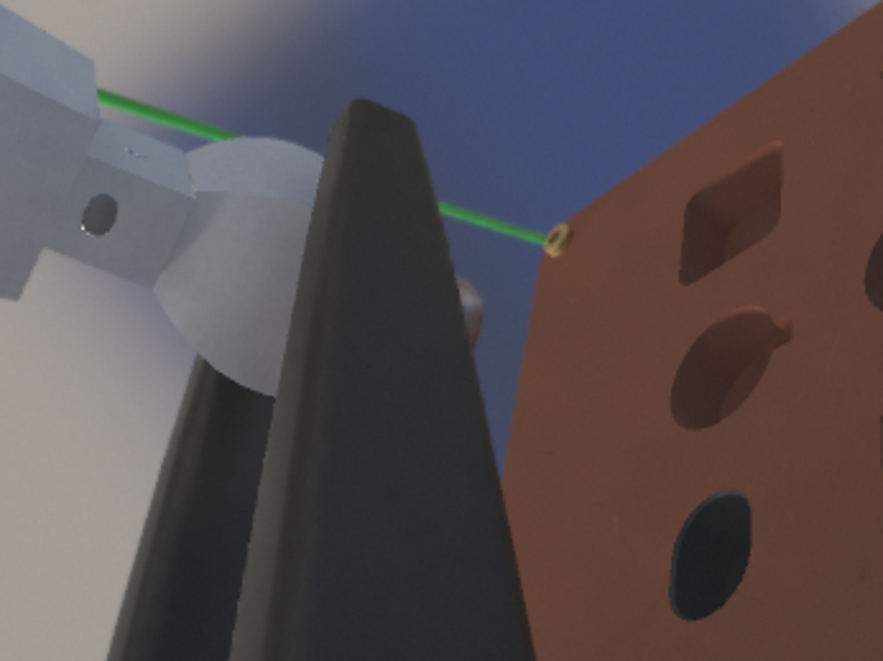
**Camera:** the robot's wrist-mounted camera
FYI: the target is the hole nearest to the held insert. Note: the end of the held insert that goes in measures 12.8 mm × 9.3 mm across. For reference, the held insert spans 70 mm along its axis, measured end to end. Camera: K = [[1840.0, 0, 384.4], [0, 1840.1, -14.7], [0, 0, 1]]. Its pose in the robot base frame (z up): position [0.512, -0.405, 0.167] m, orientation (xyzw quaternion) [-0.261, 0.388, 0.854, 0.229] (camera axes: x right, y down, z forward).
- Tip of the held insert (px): (456, 332)
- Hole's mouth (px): (710, 553)
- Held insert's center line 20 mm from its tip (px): (266, 256)
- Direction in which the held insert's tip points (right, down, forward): [0.89, 0.39, 0.24]
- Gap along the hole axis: 35.9 mm
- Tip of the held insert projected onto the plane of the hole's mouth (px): (724, 526)
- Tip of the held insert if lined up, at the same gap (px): (439, 359)
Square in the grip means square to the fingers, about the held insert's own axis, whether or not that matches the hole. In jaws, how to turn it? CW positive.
+22°
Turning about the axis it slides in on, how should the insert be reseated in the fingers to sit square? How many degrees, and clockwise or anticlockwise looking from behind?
22 degrees clockwise
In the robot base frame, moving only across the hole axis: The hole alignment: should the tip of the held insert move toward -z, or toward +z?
+z
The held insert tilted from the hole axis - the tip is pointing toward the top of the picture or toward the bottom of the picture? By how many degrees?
13° up
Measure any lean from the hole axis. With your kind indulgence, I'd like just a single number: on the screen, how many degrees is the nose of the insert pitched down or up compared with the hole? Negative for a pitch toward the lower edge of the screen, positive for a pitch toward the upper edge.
+13°
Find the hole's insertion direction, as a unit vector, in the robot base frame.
[-1.00, 0.00, 0.00]
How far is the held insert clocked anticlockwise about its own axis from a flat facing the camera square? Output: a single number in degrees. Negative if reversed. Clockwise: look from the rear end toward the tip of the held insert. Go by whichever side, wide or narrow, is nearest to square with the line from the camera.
-15
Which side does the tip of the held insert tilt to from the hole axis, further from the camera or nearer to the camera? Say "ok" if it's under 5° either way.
ok
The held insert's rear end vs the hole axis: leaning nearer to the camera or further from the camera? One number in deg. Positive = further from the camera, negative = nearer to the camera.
3
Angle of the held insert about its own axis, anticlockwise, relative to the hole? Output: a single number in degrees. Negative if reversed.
34
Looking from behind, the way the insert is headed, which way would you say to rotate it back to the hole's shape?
Clockwise.
